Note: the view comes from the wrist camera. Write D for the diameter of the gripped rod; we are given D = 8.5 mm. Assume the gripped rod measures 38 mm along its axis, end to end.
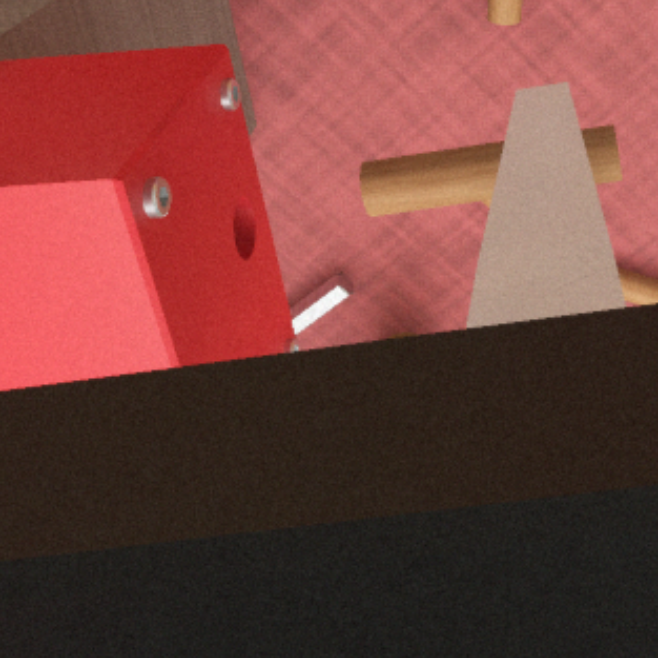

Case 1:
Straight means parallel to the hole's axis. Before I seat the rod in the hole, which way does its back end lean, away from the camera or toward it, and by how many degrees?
Toward the camera, by 3 degrees.
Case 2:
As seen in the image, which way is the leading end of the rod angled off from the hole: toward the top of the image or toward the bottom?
bottom
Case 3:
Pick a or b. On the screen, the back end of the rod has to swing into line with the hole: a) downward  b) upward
a
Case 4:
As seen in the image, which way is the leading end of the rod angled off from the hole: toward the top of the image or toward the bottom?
bottom
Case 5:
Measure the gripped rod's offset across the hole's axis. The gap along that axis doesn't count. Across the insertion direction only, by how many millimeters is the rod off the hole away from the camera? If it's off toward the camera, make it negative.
+10.1 mm
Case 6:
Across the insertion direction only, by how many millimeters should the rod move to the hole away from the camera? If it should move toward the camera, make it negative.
-10.1 mm
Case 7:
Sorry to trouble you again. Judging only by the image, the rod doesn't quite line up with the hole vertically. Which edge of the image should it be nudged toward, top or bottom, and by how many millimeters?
Bottom, 4.5 mm
